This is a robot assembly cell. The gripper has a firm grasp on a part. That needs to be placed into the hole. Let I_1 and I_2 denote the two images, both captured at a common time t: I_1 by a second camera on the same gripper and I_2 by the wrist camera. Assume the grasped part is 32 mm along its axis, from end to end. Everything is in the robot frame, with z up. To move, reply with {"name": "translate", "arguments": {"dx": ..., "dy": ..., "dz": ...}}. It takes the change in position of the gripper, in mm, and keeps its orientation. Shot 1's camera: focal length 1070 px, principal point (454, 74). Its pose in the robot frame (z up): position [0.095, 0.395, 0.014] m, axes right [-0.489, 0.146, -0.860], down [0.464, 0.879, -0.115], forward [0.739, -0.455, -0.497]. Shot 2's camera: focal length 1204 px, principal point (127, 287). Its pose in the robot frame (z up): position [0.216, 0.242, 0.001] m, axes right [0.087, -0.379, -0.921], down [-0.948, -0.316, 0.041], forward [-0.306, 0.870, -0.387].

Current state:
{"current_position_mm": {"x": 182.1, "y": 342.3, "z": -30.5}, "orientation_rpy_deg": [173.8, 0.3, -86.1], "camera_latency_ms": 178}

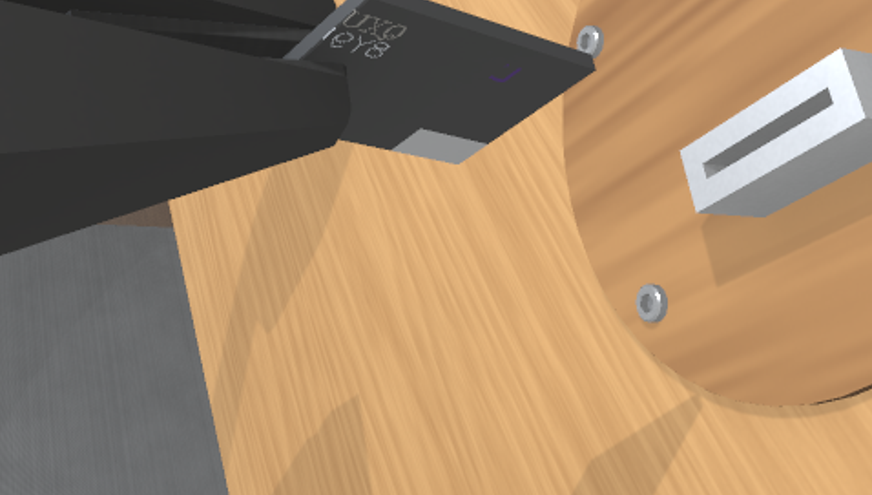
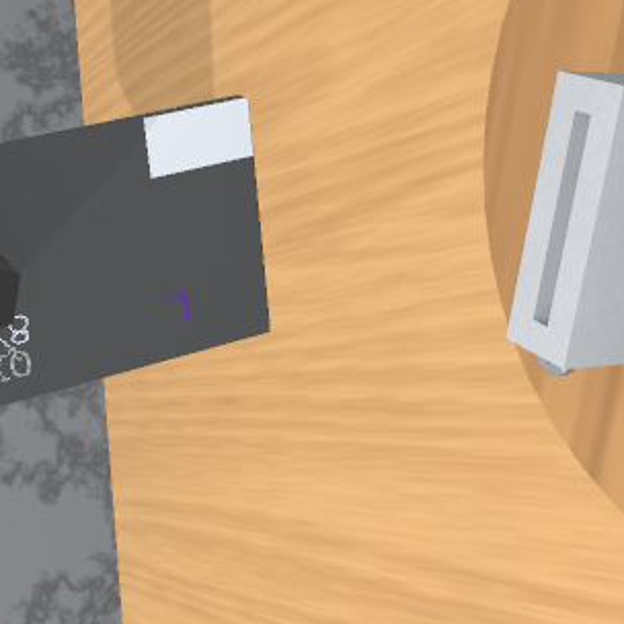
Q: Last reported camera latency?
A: 178 ms
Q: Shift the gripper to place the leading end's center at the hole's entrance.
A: {"name": "translate", "arguments": {"dx": -1.3, "dy": -0.1, "dz": -38.8}}
